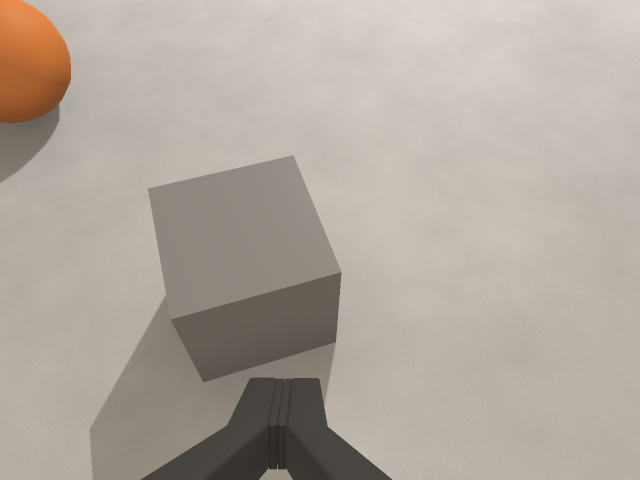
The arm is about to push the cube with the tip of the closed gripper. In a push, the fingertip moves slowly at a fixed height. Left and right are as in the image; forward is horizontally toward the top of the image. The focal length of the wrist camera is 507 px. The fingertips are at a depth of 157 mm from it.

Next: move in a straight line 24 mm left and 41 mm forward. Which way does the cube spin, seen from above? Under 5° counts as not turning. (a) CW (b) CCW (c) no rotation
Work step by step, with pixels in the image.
The push goes from (284, 397) to (222, 283).
In the image, it goes mostly up.
The center of mass is at (247, 270). Projected to the push's height, it's at (244, 252).
The push's line passes left of the center of mass.
Pushing up, left of the center of mass, turns it clockwise.
Answer: a
